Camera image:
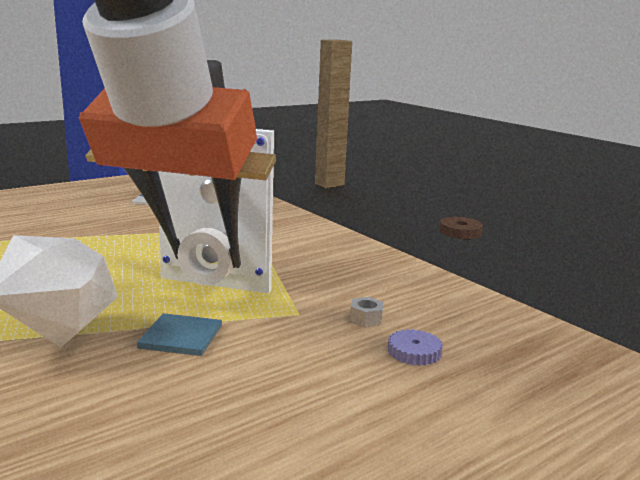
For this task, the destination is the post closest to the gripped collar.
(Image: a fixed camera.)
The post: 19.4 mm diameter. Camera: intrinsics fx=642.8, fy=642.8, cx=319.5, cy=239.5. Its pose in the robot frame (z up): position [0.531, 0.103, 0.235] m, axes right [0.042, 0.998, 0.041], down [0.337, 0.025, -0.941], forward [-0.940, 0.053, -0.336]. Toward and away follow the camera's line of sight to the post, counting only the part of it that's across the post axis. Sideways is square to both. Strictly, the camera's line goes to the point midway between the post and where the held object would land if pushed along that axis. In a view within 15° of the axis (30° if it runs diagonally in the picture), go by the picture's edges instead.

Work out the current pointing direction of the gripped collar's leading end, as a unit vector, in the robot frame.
[-0.95, 0.30, -0.03]
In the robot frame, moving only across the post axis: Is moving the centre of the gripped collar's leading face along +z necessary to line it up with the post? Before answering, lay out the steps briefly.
Move down in the image ≈ 0.4 mm, along [0.19, 0.67, -0.72]
Move farther from the camera ≈ 4.1 mm, along [-0.20, -0.69, -0.70]
z: 0.4 × -0.72 + 4.1 × -0.7 = -3.2 mm
Answer: no
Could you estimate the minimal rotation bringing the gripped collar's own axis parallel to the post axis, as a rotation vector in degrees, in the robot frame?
[0, 2, 1]
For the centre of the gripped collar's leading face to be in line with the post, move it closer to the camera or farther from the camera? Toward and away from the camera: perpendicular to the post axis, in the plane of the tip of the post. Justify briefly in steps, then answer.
Leading end at x=210, y=253, post at x=210, y=254
Gap along the axis ≈ 7.2 mm
Pushed straight on, it lands at x=213, y=251
Its miss has a component of 4.3 px closer to the camera
Scale that way ≈ 1.06 px/mm
Offset = 4.3 / 1.06 = 4.1 mm
Answer: farther
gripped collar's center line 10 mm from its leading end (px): x=205, y=257
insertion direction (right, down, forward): [0.24, -0.32, 0.92]
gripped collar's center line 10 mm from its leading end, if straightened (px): x=205, y=258
